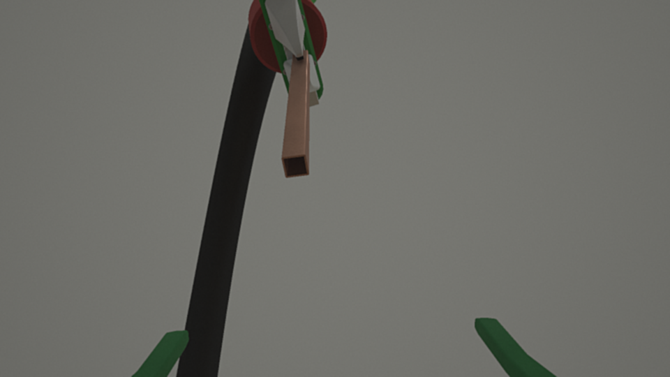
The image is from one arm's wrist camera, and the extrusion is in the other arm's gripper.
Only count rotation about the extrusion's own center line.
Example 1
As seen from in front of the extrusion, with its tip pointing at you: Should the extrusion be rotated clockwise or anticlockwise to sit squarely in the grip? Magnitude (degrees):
Anticlockwise, 6 degrees
